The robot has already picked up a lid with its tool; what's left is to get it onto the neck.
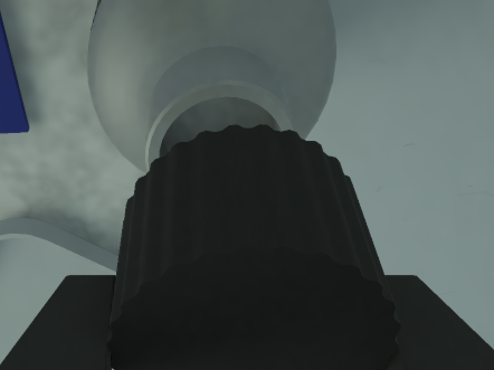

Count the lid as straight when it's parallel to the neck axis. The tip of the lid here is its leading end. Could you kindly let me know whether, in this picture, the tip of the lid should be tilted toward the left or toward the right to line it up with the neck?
The tip should be tilted toward the left.
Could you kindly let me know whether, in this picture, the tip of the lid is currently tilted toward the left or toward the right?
The tip is tilted toward the right.
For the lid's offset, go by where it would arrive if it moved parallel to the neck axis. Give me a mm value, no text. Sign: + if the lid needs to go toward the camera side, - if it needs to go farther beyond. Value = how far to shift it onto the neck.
-5.8
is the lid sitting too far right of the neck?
yes
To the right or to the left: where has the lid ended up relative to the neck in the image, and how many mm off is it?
To the right, 1.0 mm
